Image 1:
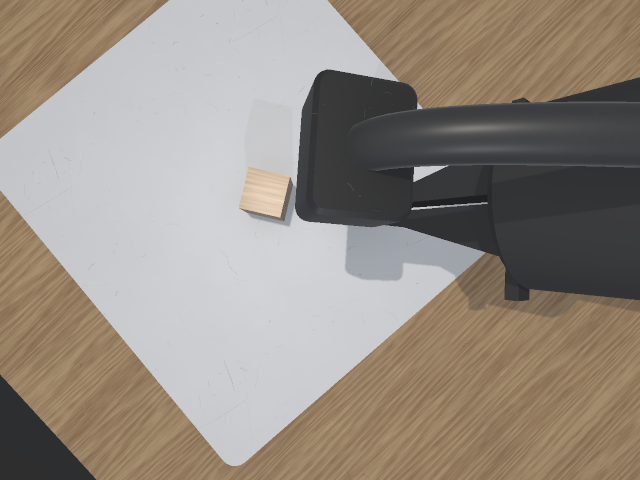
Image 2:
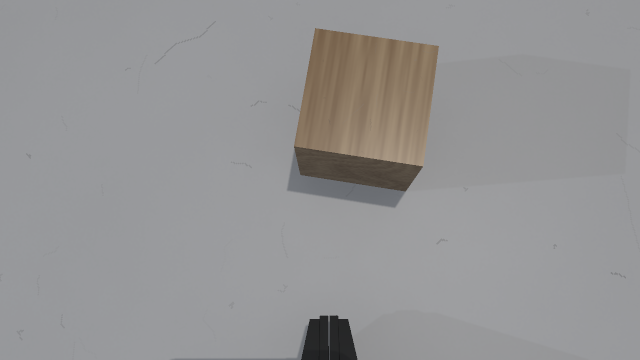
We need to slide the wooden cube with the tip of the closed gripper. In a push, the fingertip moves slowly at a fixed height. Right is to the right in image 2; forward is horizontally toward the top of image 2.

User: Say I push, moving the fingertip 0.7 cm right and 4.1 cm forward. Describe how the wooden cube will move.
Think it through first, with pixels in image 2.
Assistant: The push goes from [329, 337] to [356, 167].
In image 2, it goes mostly up.
The center of mass is at [363, 115]. Projected to the push's height, it's at [361, 126].
The push's line passes through the center of mass.
Pushing up, through the center of mass, slides it with almost no turn.
Answer: It slides along with almost no turn.
